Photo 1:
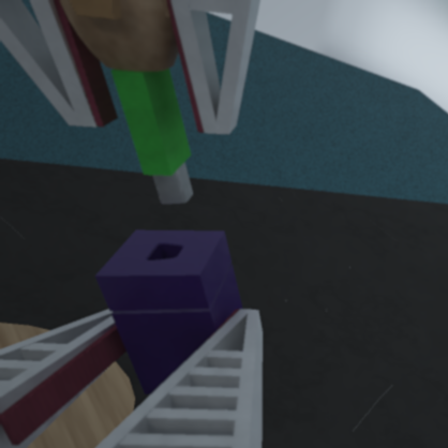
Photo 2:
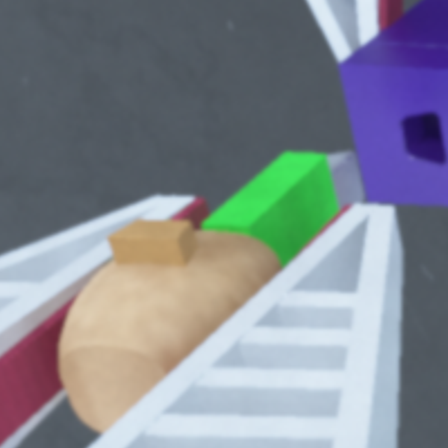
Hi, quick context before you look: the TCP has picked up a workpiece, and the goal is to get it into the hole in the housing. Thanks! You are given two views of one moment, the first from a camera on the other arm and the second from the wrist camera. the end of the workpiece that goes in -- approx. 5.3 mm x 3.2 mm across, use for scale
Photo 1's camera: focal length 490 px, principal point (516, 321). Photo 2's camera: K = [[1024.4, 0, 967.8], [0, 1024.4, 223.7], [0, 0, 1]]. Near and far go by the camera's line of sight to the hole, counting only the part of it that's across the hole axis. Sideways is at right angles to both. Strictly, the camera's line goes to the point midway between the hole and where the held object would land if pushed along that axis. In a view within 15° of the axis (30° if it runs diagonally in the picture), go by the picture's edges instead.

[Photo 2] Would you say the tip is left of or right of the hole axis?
Left
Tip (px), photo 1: (178, 198)
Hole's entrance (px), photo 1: (166, 251)
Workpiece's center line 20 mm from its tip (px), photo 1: (136, 49)
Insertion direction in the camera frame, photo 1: [-0.12, 0.82, 0.56]
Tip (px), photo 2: (342, 175)
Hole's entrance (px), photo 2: (422, 138)
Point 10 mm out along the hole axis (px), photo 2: (382, 182)
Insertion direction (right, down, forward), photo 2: [-0.08, -0.49, 0.87]
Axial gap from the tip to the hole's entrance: 9.1 mm
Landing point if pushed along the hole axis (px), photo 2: (382, 135)
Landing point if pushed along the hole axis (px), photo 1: (193, 251)

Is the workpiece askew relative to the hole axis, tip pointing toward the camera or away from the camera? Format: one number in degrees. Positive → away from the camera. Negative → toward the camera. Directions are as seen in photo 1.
0
